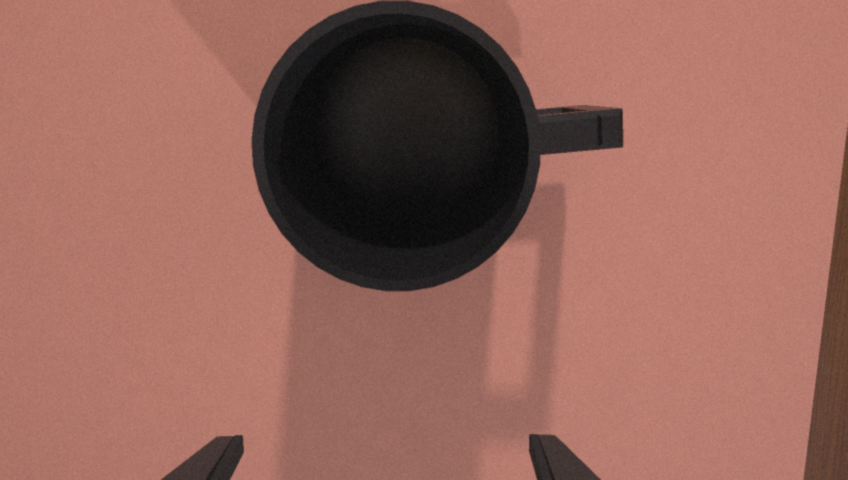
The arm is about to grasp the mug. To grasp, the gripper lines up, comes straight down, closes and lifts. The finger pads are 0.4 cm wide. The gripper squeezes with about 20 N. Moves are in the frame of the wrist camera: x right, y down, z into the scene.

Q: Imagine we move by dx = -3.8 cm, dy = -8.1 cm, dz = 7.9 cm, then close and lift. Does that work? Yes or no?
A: Yes

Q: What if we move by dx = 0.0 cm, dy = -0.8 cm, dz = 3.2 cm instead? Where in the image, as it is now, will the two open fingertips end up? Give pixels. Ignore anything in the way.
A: (277, 375) and (509, 374)

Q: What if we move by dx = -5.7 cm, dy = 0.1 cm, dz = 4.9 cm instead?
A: (91, 395) and (303, 394)

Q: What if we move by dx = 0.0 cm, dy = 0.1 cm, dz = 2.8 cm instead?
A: (273, 413) and (511, 412)

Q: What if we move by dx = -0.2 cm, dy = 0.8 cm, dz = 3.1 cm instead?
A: (268, 438) and (501, 437)
